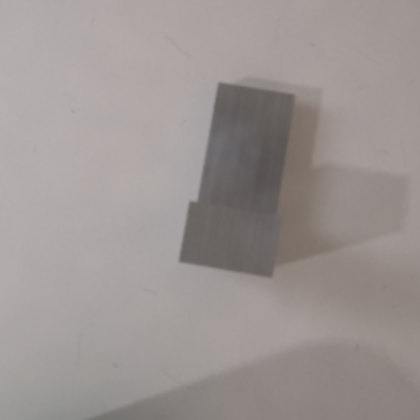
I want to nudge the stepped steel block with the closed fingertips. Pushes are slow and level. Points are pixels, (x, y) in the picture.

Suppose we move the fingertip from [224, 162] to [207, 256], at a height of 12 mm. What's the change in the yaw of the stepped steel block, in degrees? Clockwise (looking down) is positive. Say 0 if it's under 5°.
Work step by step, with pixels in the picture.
In the picture, it goes mostly down.
The center of mass is at [237, 203].
The push's line passes left of the center of mass.
Pushing down, left of the center of mass, turns it counterclockwise.
Answer: -28
